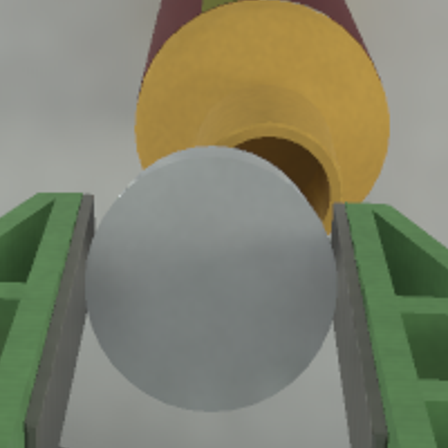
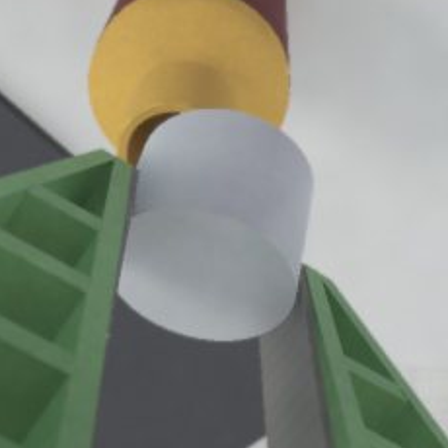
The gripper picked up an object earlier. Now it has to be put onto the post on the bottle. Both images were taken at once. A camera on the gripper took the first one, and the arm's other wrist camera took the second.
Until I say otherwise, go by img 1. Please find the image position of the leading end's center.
(211, 254)

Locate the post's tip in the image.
(268, 195)

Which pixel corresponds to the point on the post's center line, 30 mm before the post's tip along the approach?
(287, 389)

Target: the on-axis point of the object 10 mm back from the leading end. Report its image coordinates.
(211, 275)

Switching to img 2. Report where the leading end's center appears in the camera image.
(227, 174)

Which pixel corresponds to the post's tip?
(174, 156)

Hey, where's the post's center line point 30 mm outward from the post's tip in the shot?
(137, 346)

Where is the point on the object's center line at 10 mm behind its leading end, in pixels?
(206, 249)

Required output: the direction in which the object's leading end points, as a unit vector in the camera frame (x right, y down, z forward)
[0.21, -0.60, 0.77]

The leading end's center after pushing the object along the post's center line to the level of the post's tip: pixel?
(229, 153)

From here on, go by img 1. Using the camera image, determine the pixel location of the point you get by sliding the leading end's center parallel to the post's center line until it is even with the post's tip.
(212, 232)

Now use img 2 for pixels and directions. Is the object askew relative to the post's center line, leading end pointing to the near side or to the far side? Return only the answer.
Near side

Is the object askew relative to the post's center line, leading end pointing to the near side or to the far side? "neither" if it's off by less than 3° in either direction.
Near side

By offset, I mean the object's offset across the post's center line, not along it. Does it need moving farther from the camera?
Yes.

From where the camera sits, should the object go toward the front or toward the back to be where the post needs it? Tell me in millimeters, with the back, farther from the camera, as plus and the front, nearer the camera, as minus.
+1.2 mm

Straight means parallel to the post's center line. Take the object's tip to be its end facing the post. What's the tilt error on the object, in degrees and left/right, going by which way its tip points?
7° right
